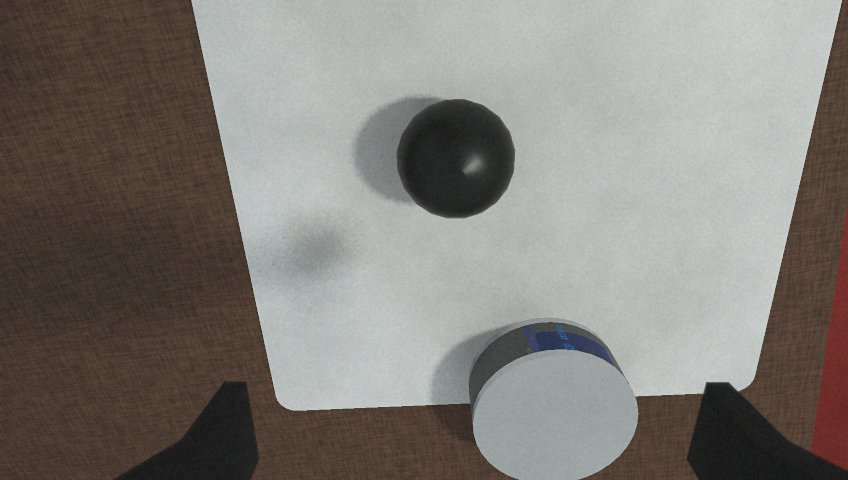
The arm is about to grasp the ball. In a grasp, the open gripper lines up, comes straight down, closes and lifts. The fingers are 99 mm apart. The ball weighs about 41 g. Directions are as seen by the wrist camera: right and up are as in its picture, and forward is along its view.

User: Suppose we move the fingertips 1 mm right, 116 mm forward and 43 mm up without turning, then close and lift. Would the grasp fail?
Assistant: Yes.
